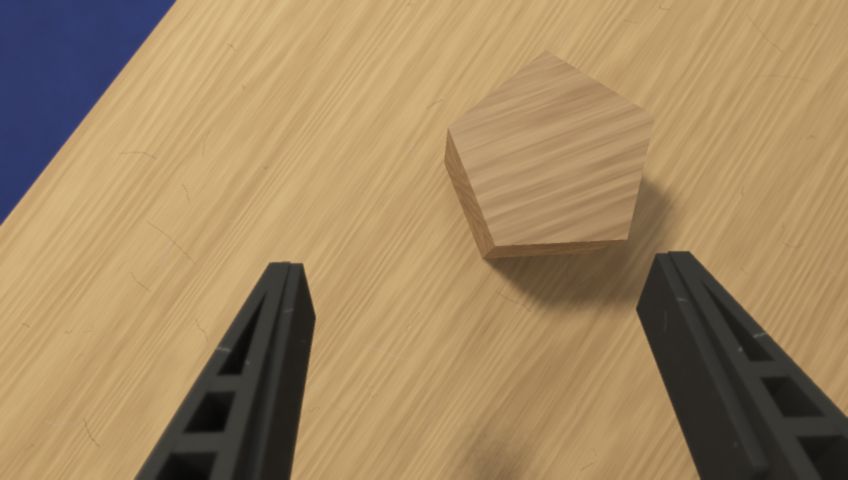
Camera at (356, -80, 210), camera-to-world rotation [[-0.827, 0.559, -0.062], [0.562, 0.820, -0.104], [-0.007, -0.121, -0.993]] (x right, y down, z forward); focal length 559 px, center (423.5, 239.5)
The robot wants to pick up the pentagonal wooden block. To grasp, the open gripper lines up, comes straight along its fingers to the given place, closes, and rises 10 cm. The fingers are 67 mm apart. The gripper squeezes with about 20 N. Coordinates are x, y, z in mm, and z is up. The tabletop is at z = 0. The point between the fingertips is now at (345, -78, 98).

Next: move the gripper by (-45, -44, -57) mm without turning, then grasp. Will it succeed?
No.

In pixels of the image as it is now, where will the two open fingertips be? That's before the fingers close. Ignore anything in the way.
(391, 100) and (604, 93)

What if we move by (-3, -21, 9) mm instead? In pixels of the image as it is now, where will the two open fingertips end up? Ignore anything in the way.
(252, 186) and (605, 176)

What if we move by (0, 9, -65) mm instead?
(368, 320) and (581, 314)

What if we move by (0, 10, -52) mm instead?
(365, 323) and (595, 316)

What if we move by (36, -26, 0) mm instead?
(90, 285) and (422, 276)

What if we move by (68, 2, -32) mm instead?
(113, 454) and (381, 447)

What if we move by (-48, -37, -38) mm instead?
(410, 90) and (649, 83)
